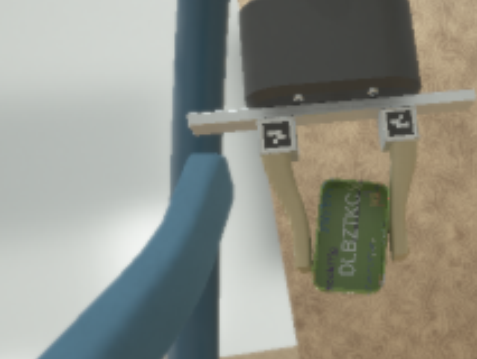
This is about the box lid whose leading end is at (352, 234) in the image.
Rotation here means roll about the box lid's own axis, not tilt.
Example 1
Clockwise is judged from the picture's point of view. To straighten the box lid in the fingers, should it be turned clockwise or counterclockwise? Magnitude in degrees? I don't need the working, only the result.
Counterclockwise, 10.6°
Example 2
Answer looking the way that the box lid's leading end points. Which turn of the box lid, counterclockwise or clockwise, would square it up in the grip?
Clockwise
